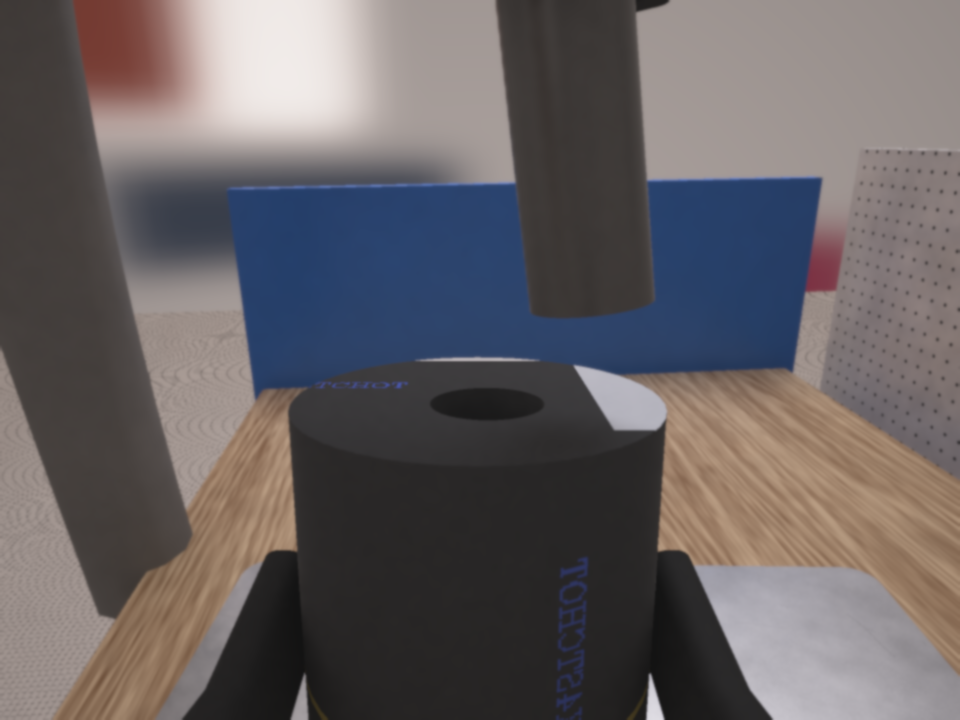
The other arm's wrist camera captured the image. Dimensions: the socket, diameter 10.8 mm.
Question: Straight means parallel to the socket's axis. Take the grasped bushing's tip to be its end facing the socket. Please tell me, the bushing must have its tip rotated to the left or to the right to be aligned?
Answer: To the left.
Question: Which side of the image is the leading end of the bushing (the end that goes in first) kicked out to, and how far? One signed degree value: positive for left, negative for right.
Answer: -7°
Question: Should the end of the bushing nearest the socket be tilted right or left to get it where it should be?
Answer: left
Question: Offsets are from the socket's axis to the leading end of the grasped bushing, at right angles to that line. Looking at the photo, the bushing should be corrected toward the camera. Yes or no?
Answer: No
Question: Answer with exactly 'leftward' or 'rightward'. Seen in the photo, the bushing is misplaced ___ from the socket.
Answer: rightward
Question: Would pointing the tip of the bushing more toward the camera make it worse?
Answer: No
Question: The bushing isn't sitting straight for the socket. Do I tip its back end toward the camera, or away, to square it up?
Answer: Away
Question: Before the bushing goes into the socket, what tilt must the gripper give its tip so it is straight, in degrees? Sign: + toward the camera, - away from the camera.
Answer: +2°
